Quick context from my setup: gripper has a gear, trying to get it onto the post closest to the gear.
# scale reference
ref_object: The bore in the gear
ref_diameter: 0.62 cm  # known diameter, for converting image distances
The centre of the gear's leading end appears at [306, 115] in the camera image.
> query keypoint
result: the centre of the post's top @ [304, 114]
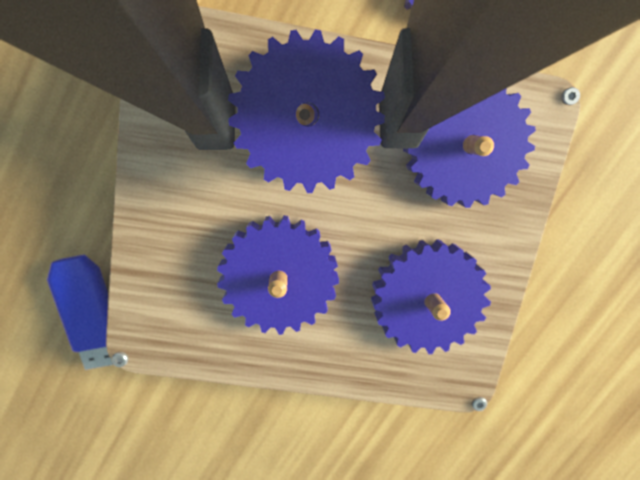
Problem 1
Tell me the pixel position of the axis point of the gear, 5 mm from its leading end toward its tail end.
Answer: [307, 114]

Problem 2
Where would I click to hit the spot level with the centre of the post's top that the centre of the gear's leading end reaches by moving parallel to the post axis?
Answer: [306, 115]

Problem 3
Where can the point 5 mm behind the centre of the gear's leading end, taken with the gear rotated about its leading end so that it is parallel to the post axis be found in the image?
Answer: [306, 115]

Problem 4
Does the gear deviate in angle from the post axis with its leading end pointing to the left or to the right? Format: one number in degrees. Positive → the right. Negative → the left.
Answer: -1

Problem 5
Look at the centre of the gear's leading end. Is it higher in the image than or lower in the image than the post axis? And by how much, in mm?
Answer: 0.2 mm lower
